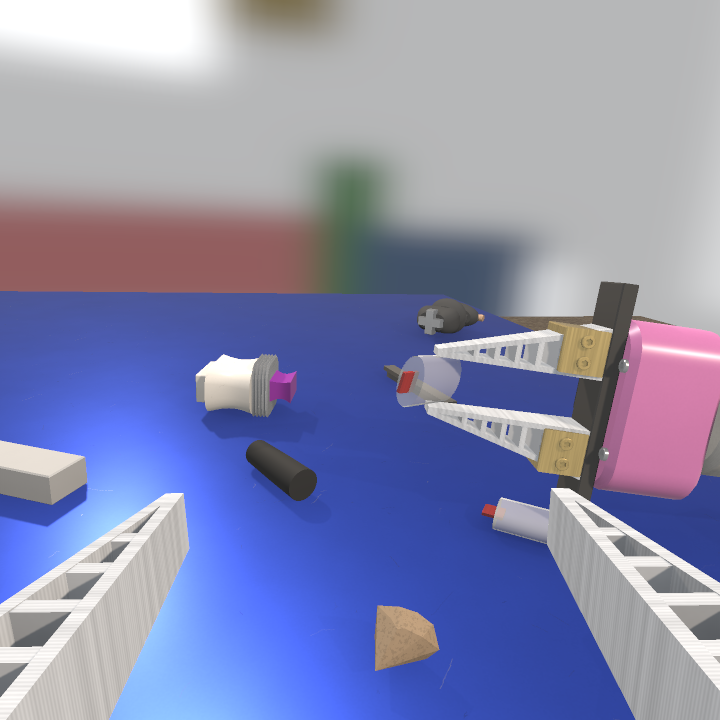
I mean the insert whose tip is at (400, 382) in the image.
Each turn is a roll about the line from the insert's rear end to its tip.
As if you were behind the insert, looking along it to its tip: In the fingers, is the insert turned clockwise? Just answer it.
No
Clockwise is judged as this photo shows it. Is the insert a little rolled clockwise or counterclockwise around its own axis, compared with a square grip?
Clockwise
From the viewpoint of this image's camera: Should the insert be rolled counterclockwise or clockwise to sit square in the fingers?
Counterclockwise
